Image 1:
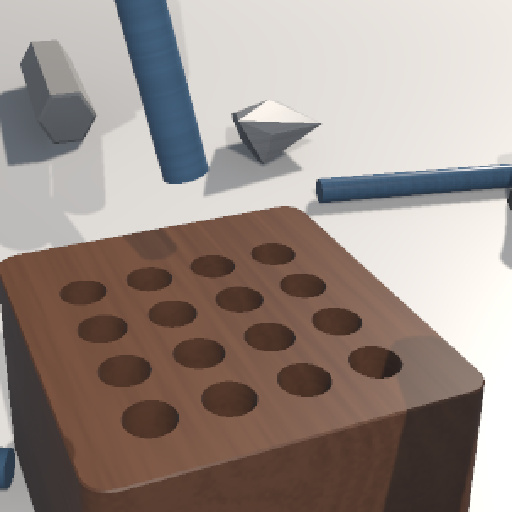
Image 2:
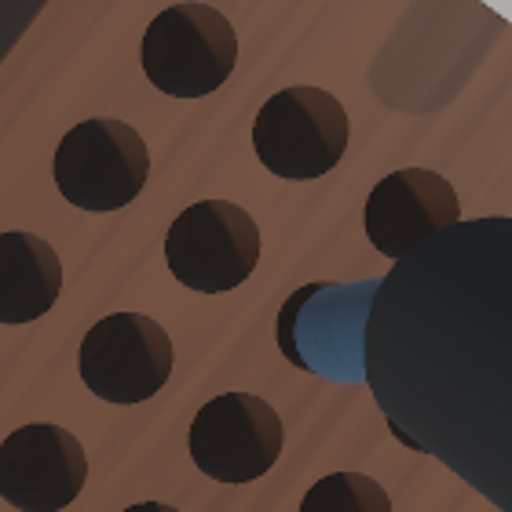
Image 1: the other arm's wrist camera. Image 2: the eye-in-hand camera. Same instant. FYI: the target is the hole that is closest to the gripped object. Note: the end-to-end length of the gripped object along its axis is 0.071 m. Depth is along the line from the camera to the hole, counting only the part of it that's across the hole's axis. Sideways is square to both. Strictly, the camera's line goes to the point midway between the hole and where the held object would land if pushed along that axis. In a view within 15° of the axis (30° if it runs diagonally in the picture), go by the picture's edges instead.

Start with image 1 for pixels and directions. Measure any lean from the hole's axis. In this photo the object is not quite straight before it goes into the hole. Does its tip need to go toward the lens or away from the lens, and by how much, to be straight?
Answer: Away from the lens, 3°
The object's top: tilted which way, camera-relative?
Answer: Away from the camera.
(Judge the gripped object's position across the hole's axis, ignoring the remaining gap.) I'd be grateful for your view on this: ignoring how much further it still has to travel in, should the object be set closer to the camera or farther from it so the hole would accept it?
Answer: farther
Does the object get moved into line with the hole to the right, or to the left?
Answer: left
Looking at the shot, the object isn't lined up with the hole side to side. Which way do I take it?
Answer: Left
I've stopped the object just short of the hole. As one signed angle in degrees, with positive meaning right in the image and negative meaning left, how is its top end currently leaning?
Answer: -13°
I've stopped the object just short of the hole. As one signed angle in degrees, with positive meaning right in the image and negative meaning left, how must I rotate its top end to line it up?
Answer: 13°
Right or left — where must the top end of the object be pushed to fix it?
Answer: It must be pushed to the right.
